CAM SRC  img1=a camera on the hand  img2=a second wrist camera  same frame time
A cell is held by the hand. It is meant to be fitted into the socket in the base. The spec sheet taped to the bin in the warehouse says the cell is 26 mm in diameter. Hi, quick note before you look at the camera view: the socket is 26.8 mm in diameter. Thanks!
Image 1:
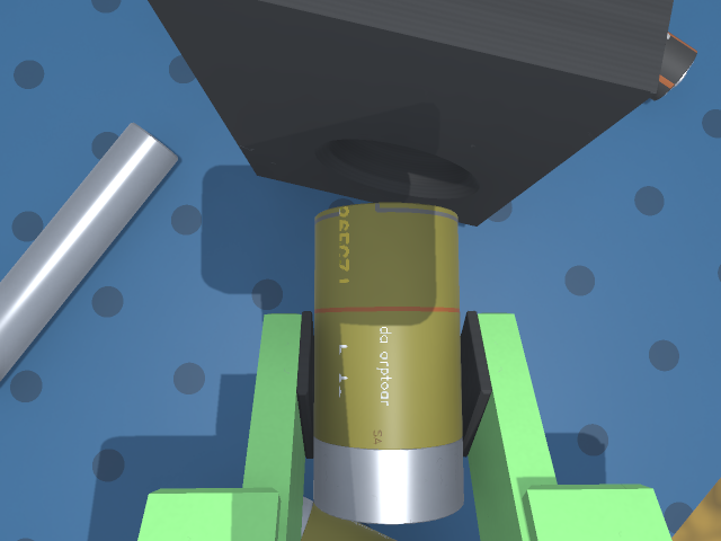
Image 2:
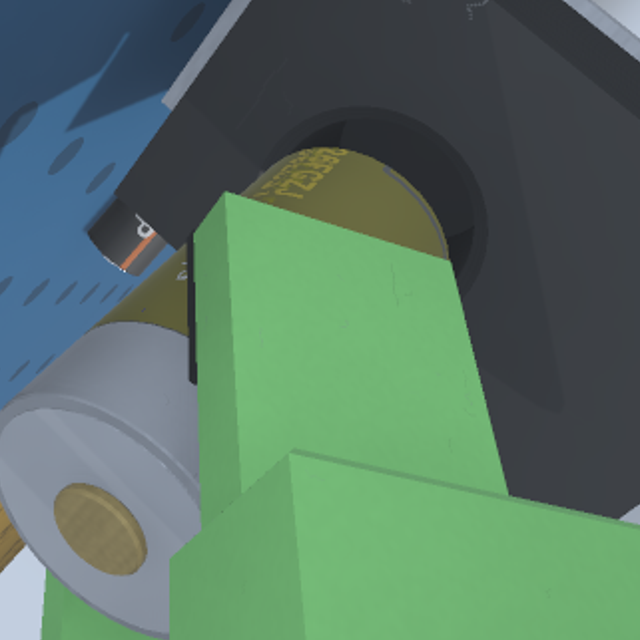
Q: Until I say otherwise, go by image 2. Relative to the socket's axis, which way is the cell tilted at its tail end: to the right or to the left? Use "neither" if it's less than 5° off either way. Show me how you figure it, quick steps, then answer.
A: Tip at [345, 244]
50 mm back along its center line: [103, 524]
If it were straight, that would be at [163, 449]
The difference has a component of 71.7 px to the left
At about 11.43 px/mm, that's 71.7 / 11.43 = 6.3 mm
Its tail end leans asin(6.3 / 50) = 7° that way, so its tip points to the right
So: Left
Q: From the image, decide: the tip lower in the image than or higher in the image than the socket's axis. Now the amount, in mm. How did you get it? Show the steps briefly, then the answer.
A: Tip at [345, 244], socket at [364, 223]
Gap along the axis ≈ 8.6 mm
Pushed straight in, it lands at [363, 223]
Its miss has a component of 0.3 px toward the top of the picture
Scale that way ≈ 7.34 px/mm
Offset = 0.3 / 7.34 = 0.0 mm
So: 0.0 mm
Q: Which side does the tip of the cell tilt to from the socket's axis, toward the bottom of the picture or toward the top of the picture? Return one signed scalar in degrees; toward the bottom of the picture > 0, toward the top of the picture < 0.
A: -11
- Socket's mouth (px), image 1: [396, 172]
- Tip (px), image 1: [385, 217]
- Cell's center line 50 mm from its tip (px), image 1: [388, 500]
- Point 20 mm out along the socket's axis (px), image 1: [371, 277]
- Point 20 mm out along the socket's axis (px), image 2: [316, 277]
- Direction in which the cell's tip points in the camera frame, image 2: [0.52, -0.44, 0.73]
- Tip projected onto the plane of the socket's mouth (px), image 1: [396, 172]
